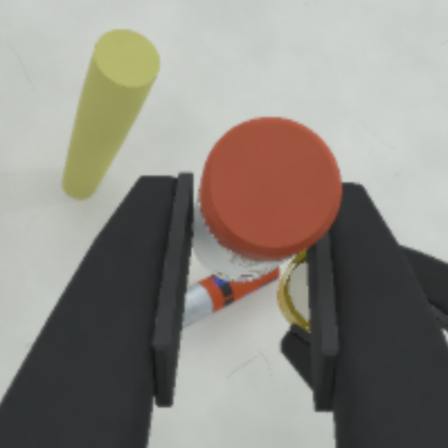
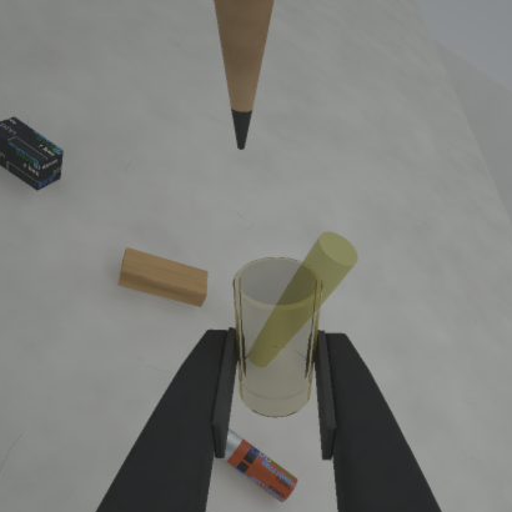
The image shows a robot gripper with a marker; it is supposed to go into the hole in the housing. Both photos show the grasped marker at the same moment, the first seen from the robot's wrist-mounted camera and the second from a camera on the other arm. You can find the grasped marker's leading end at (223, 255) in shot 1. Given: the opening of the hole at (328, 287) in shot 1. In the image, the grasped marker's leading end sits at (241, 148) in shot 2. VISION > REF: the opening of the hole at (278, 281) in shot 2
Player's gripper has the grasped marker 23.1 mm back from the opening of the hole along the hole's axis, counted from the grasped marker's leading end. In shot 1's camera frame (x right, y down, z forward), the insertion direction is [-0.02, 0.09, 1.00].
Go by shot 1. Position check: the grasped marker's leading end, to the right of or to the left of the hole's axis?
left

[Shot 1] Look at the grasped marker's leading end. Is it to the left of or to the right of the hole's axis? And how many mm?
26.2 mm left

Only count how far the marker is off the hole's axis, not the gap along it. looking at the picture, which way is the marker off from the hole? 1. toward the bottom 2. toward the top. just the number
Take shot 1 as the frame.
2

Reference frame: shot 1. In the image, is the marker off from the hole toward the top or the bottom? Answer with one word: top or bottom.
top

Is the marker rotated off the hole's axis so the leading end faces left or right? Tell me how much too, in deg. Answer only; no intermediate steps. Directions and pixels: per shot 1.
6 degrees left

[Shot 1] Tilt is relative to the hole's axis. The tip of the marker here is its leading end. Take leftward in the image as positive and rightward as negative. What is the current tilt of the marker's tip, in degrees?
6°

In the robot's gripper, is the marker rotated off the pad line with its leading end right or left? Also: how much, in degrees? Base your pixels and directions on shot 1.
6 degrees left

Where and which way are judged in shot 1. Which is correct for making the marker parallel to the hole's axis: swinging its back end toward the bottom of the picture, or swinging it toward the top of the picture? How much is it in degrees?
0 degrees
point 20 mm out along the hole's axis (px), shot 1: (336, 281)
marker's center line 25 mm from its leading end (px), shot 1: (232, 242)
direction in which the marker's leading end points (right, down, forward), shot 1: [-0.12, 0.09, 0.99]
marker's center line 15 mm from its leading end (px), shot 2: (242, 82)
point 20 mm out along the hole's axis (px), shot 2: (280, 206)
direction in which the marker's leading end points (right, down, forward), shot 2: [-0.10, 0.62, 0.78]
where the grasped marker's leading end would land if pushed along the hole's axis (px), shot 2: (243, 230)
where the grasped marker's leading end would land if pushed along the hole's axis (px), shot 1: (225, 264)
